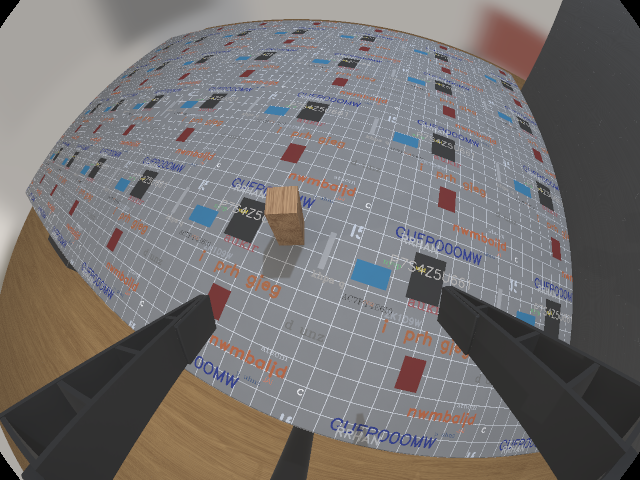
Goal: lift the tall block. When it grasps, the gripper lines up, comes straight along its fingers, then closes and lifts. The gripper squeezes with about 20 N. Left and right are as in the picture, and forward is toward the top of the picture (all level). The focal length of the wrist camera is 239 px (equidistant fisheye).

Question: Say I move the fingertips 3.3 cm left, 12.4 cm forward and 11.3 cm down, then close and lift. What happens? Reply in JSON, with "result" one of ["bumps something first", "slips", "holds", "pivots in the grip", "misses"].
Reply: {"result": "holds"}

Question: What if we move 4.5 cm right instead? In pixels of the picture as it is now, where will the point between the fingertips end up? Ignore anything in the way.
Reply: [428, 308]

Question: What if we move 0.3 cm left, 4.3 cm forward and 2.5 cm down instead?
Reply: [321, 243]

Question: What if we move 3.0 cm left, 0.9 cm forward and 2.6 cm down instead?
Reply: [270, 301]

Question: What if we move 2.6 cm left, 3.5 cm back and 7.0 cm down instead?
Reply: [289, 371]

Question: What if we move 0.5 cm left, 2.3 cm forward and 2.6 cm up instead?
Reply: [311, 236]

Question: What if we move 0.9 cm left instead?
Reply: [305, 313]

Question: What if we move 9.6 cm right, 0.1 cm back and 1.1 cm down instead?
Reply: [498, 302]

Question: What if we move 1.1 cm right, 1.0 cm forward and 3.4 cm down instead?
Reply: [345, 302]
